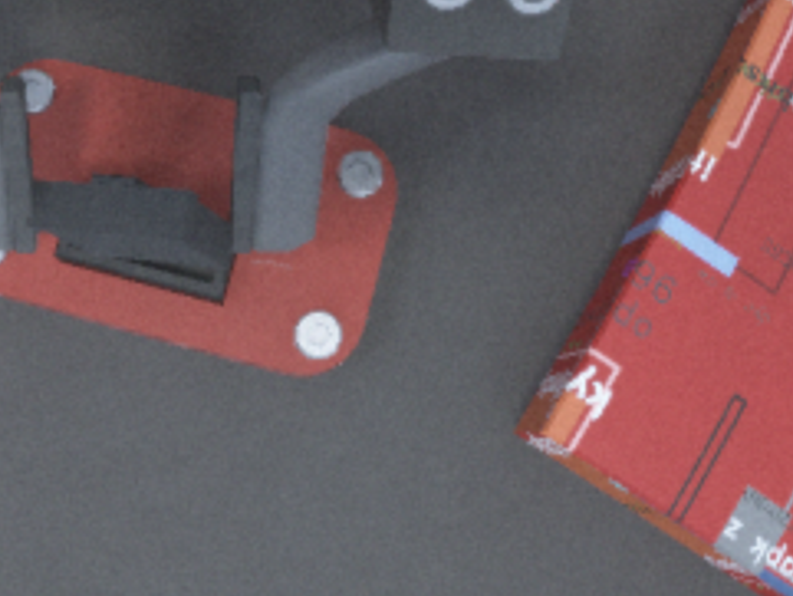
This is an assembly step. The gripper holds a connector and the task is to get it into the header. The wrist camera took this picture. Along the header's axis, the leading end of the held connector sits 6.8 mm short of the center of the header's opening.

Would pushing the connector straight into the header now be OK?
Not yet. Tilt the connector's top 20.3° right and 5.6° toward the bottom of the picture, pivoting on its leading end. Turn it 5.4° clockwise, as seen from its top. Shift the connector 2.8 mm left and 1.0 mm toward the top of the picture. Then slide it straight in.
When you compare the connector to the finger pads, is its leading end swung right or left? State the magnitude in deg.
right, 25.7°
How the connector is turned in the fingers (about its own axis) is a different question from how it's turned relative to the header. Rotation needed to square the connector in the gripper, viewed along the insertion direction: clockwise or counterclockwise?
Counterclockwise
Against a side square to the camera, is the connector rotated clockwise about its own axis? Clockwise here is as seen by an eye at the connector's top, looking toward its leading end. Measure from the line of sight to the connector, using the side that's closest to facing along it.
no
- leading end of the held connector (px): (163, 241)
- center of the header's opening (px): (145, 243)
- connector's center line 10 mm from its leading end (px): (124, 219)
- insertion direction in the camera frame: [0.09, 0.07, 0.99]
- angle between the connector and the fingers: 40.9°
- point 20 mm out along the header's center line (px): (126, 212)
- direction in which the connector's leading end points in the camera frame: [0.43, 0.16, 0.89]
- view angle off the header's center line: 11.3°
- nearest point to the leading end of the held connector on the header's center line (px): (139, 233)
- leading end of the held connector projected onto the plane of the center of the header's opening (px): (168, 250)
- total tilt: 21.1°
